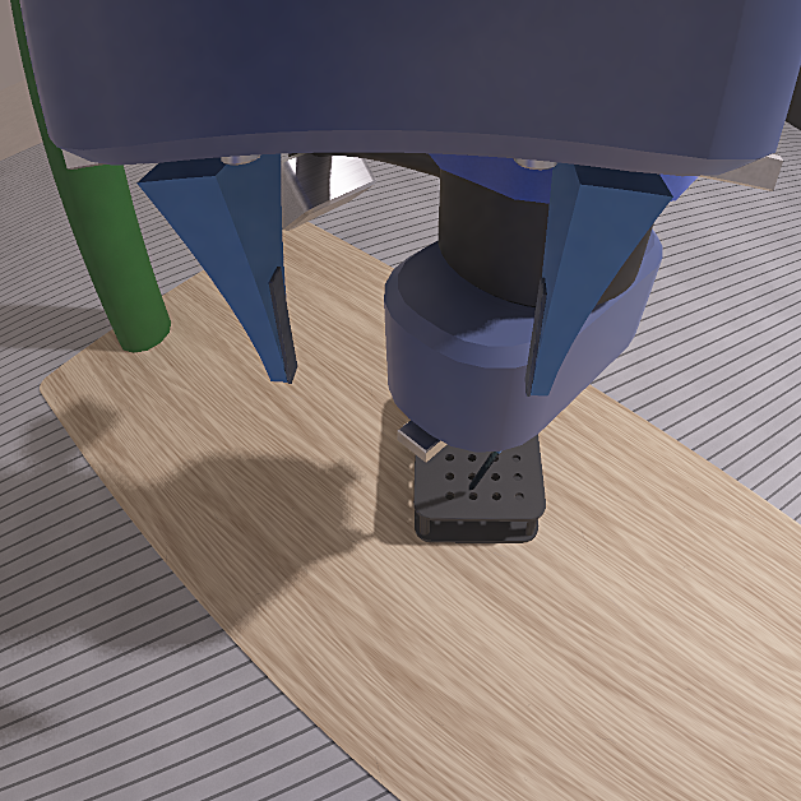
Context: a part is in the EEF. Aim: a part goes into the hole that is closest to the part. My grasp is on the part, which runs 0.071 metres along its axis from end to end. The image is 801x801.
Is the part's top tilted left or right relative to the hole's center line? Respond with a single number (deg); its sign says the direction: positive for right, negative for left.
12
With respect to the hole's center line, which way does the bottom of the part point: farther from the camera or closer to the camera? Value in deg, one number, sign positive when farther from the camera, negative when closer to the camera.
9
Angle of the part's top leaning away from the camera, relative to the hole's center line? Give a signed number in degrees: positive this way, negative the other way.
-9
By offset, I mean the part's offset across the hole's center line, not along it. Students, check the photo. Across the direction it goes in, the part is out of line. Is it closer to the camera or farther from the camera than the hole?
Farther
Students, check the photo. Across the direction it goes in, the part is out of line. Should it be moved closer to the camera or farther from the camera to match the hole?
Closer
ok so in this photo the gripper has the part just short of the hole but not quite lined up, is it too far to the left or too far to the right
too far to the left
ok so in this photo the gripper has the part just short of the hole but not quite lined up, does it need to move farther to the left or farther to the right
farther to the right
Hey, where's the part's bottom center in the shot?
[469, 490]
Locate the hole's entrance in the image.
[473, 496]
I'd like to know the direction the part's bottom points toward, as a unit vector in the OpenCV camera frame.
[-0.25, 0.42, 0.87]
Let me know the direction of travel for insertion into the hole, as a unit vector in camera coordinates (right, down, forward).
[-0.06, 0.59, 0.81]
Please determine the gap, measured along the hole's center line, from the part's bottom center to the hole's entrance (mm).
2.1 mm
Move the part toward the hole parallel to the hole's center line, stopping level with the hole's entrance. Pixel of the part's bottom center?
[469, 492]
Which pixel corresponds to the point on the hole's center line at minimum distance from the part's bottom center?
[473, 493]
